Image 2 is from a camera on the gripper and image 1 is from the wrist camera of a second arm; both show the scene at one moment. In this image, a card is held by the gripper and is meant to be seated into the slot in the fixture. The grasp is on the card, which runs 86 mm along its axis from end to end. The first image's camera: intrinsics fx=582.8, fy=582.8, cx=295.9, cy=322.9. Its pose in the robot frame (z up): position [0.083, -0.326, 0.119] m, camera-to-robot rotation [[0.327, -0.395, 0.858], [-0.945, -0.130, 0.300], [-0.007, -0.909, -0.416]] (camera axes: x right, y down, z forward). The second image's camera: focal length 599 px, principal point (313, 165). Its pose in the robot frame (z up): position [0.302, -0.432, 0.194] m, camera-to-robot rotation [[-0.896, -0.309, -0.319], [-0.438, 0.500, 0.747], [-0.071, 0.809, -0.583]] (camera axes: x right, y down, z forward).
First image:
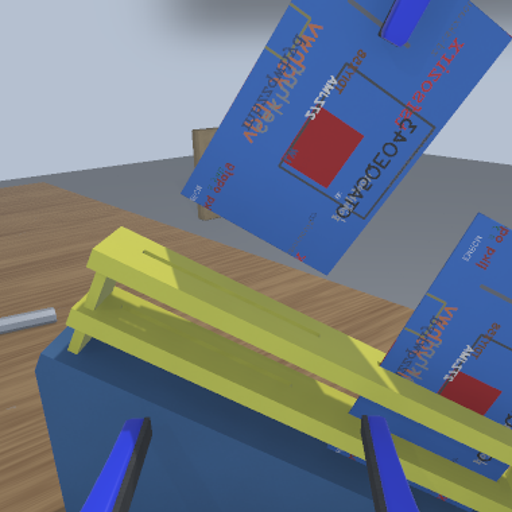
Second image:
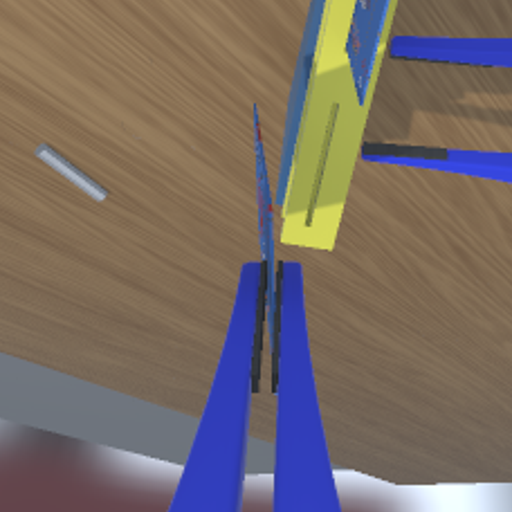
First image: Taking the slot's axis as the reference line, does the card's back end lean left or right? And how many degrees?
right, 8 degrees
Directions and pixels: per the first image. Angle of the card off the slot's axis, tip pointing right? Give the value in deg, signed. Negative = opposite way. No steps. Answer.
-8
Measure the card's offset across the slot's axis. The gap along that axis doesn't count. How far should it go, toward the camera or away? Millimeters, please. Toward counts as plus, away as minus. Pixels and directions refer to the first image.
+24.3 mm
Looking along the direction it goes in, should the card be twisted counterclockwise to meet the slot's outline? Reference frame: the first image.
No.
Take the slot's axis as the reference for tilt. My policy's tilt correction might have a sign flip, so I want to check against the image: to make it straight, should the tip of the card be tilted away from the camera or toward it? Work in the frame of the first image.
The tip should be tilted toward the camera.
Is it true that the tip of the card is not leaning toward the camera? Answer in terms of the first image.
Yes
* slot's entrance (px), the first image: (233, 294)
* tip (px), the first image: (257, 236)
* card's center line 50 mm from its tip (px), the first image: (351, 98)
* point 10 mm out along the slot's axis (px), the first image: (248, 265)
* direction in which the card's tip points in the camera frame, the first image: [-0.55, 0.70, 0.46]
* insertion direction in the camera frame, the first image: [-0.44, 0.80, 0.40]
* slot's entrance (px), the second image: (321, 167)
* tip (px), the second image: (257, 173)
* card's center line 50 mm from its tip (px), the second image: (265, 236)
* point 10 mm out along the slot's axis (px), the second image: (321, 180)
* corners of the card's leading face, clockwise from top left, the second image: (253, 106), (255, 106), (261, 234), (258, 234)
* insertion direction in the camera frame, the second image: [-0.02, -0.47, 0.88]
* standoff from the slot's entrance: 10.9 mm
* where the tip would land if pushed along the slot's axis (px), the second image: (259, 159)
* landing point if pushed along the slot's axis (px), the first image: (243, 265)
